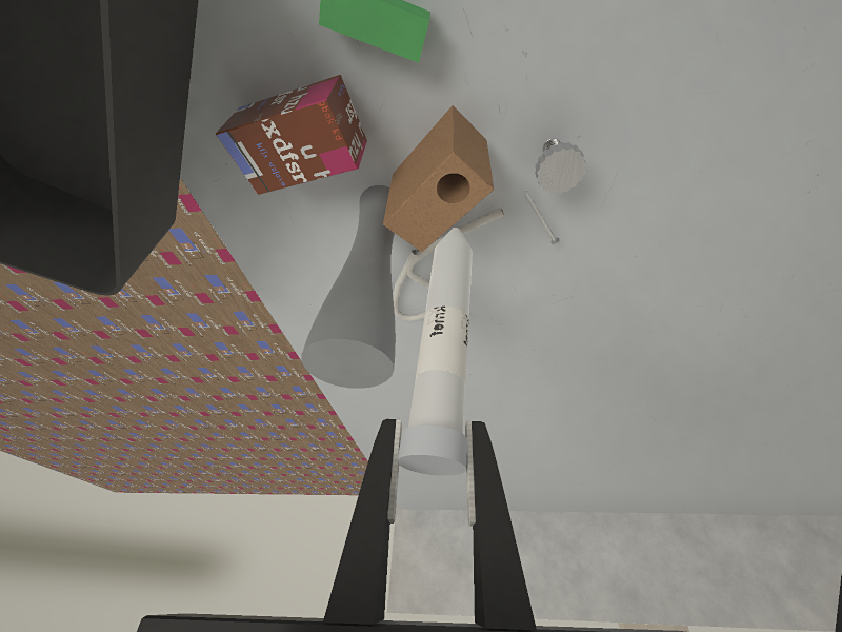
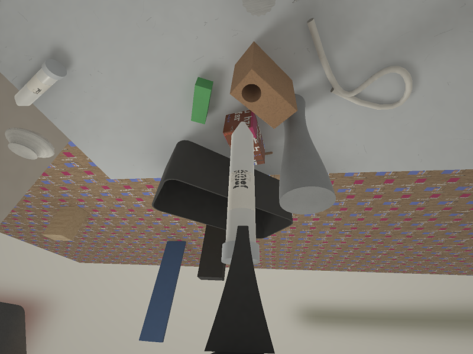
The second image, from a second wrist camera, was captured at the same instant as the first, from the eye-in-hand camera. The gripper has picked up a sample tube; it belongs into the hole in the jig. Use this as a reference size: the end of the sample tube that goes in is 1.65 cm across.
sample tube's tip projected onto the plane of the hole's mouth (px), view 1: [454, 179]
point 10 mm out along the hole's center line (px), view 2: [251, 99]
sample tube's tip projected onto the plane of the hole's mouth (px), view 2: [245, 92]
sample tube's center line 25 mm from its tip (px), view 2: [242, 147]
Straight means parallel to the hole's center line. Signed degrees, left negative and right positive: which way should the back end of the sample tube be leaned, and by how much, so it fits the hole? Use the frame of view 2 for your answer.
-3°
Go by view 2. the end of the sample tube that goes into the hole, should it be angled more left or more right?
right
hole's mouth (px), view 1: [453, 188]
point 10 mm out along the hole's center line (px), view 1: [453, 199]
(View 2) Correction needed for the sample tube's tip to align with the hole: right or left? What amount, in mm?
6 mm right
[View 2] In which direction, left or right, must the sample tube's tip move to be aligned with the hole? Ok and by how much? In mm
6 mm right
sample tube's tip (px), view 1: [455, 230]
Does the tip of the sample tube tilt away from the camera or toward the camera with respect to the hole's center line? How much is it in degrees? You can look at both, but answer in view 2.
4 degrees toward
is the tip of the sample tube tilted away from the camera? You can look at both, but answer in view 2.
no
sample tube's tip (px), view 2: [242, 123]
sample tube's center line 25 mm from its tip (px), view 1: [451, 270]
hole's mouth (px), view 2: [251, 93]
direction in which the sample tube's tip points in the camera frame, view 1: [0.11, -0.79, 0.60]
